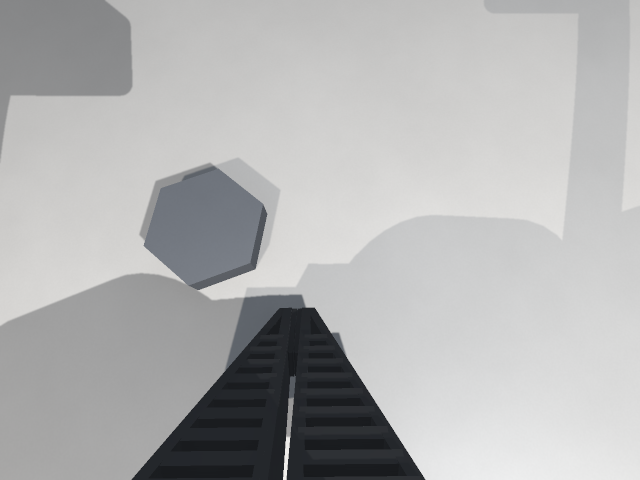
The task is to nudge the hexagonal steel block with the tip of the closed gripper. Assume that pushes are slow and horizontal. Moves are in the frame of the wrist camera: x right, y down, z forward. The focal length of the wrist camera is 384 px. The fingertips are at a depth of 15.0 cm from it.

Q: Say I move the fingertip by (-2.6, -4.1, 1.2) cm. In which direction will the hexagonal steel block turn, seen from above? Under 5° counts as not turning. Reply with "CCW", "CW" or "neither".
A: CCW

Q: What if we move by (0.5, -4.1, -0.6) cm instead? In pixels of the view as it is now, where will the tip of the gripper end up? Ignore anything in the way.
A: (310, 214)
